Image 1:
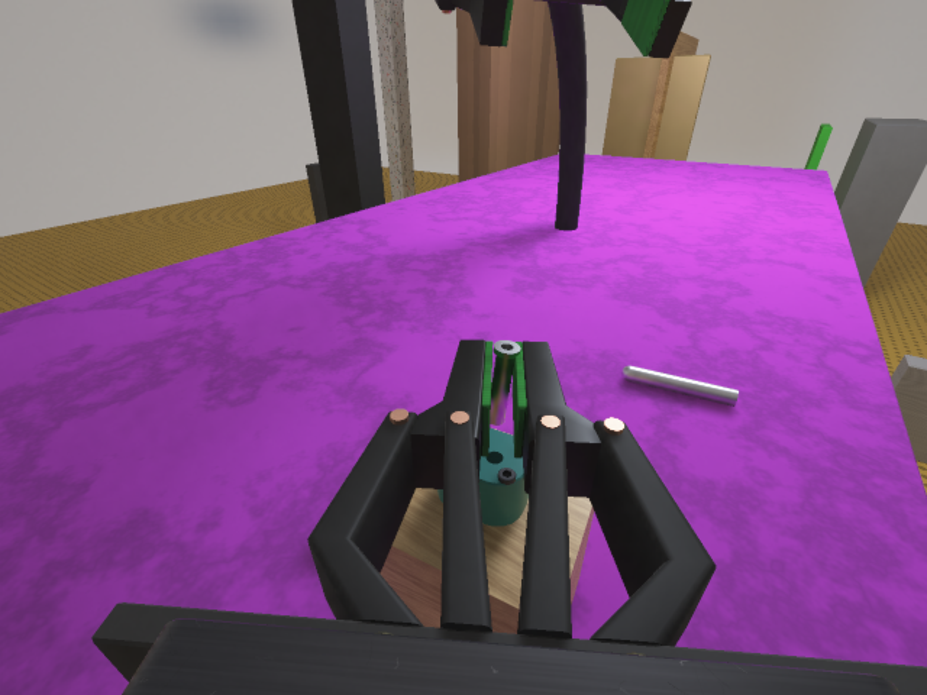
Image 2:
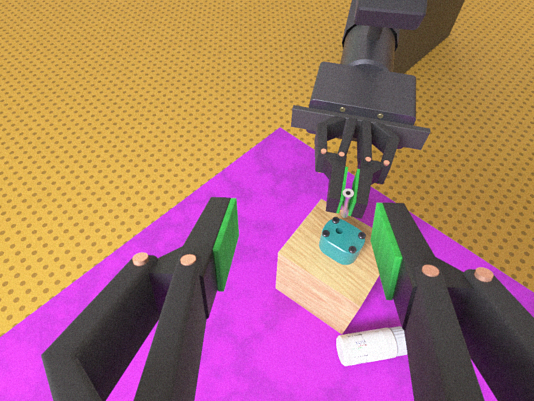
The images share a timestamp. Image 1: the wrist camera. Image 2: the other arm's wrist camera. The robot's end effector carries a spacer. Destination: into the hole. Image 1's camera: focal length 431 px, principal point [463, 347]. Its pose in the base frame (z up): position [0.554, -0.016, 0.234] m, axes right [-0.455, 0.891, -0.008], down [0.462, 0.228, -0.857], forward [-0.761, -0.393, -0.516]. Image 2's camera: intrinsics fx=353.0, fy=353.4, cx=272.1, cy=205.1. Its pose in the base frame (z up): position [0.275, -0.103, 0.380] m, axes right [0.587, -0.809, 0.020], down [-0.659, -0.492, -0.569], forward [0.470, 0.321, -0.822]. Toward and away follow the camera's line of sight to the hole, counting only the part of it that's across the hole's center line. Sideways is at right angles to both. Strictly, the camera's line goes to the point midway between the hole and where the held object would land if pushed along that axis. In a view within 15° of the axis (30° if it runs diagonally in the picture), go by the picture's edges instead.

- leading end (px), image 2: [344, 214]
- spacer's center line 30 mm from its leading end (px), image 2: [348, 193]
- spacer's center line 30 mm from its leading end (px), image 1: [507, 347]
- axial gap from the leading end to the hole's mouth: 21.7 mm
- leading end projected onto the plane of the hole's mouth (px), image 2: [339, 227]

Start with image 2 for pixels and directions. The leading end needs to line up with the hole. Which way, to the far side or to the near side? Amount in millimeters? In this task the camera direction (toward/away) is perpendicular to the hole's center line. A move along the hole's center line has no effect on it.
near side, 3.1 mm

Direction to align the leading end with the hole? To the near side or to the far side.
near side

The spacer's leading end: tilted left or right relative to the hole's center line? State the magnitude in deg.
right, 5 degrees

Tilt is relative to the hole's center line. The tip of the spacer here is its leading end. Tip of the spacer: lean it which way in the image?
Left
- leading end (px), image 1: [495, 419]
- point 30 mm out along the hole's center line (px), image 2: [345, 212]
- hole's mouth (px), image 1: [494, 457]
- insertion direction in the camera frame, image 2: [-0.02, 0.57, 0.82]
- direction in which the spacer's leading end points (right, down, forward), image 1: [-0.08, 0.86, 0.51]
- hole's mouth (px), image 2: [339, 230]
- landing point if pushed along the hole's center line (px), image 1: [493, 463]

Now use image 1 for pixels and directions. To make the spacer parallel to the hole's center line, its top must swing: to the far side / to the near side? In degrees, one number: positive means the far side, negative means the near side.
-1
